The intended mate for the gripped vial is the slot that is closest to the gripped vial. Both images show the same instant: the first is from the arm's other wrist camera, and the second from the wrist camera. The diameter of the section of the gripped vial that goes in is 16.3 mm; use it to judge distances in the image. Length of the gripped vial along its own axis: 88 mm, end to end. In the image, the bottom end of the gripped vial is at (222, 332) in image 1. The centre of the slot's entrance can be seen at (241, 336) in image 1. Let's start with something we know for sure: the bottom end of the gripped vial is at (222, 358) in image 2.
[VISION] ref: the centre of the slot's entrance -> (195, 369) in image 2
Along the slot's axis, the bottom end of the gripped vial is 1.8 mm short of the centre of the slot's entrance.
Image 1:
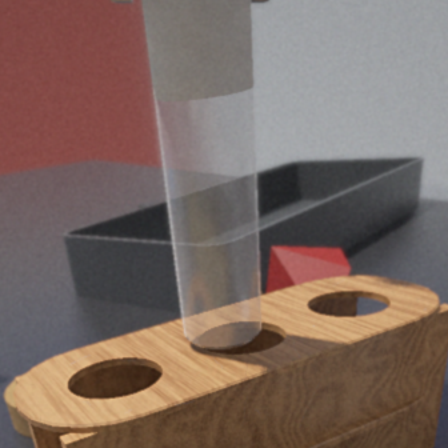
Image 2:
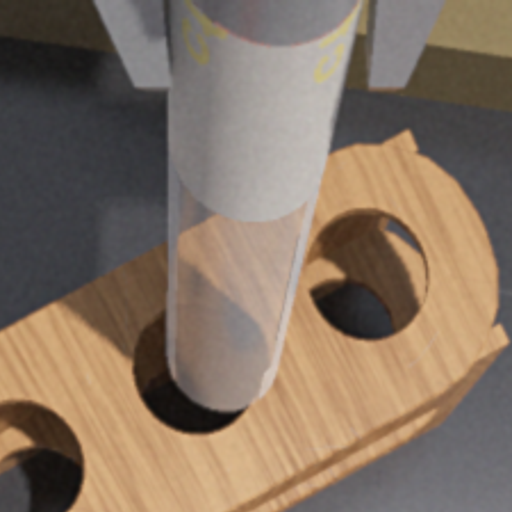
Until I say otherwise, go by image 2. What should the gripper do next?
Swing the gripped vial's rear end 6 degrees to the near side, pivoting on its tip. Move the gripped vial 3.8 mm left and 1.5 mm to the near side. Then slide it straight in.
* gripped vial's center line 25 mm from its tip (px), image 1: (213, 208)
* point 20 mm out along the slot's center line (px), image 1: (236, 239)
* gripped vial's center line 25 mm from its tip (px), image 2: (235, 252)
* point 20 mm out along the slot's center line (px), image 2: (199, 308)
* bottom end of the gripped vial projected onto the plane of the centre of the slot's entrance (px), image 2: (222, 363)
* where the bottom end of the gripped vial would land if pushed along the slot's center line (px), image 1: (223, 340)
